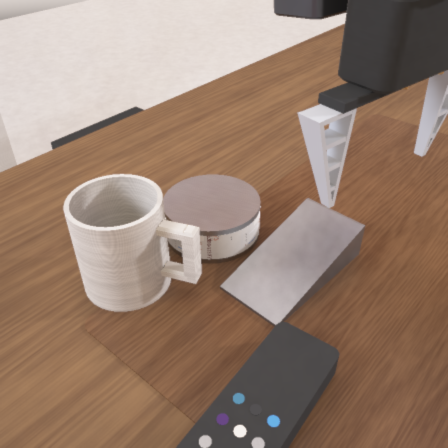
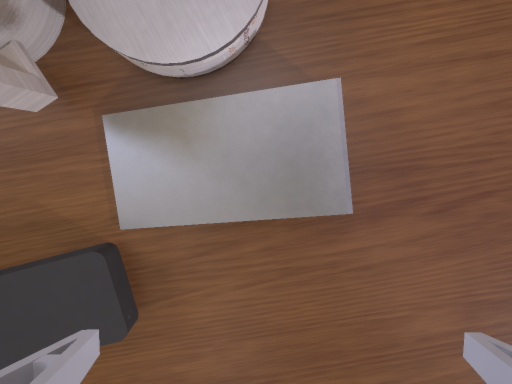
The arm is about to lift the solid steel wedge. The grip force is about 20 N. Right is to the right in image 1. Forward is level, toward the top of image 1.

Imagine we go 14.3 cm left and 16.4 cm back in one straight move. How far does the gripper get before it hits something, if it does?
All the way
